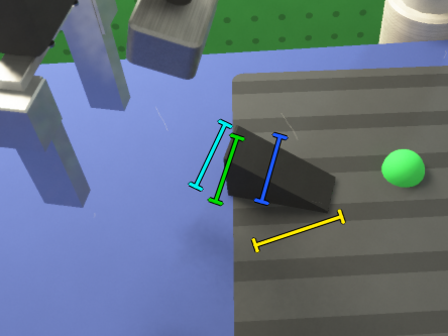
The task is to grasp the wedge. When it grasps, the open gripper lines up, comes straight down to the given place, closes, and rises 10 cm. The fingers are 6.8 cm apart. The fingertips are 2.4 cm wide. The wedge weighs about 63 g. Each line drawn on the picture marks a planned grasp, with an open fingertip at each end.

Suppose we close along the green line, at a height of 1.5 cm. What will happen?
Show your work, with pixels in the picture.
Open fingertips: (215, 201) and (237, 137)
Way in: clear.
The fingers overlap it by 3.0 cm from their tips.
Width at the pads: 3.4 cm
Once gripped, the pads press on it head-on.
Weight: about 63 g
Center of mass: (267, 172), 2.7 cm horizontally from the middle of where it's gripped
The pads can hold that.
Answer: It's held firmly, and lifts cleanly.
